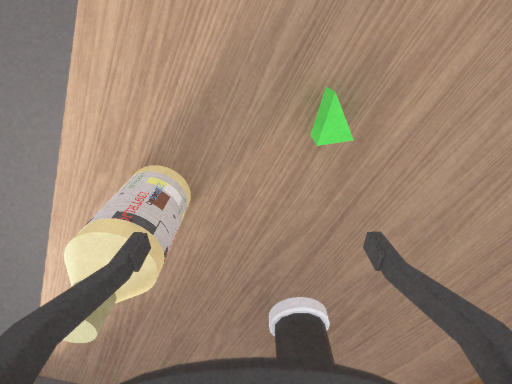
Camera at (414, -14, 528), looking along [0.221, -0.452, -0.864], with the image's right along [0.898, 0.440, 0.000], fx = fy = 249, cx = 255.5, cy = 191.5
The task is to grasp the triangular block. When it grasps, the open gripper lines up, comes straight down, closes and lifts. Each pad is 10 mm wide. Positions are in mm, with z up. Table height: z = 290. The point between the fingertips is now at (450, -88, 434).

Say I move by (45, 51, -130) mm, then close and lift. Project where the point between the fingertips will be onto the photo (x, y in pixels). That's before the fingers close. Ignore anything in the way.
(327, 119)

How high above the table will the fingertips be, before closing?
14 mm

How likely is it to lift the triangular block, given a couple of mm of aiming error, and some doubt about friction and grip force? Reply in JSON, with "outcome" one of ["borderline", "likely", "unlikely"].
{"outcome": "likely"}

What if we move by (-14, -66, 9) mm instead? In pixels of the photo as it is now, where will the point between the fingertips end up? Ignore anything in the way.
(184, 322)

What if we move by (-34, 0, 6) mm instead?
(187, 223)
